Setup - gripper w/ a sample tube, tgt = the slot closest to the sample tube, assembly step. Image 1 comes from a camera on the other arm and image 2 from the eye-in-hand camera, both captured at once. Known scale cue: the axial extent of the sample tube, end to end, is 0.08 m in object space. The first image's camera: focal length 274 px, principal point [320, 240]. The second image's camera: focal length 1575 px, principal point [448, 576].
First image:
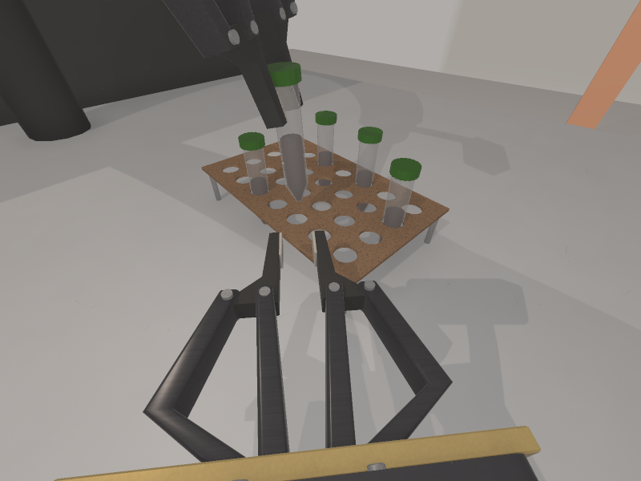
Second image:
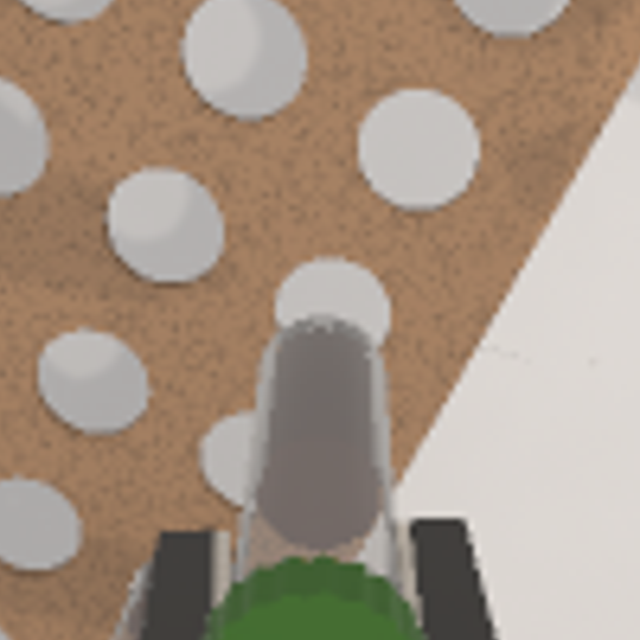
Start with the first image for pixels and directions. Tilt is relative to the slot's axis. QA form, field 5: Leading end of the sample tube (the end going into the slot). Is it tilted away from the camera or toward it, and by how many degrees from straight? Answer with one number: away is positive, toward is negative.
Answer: 3°
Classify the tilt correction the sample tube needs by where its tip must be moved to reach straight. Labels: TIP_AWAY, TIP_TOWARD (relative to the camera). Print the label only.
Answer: TIP_TOWARD
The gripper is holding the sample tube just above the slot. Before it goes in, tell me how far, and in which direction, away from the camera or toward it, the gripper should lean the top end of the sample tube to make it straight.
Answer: 3 degrees, away from the camera
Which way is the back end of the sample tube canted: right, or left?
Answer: It's canted left.
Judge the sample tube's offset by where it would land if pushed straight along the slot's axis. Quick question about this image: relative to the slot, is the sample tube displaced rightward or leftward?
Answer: It's displaced rightward.
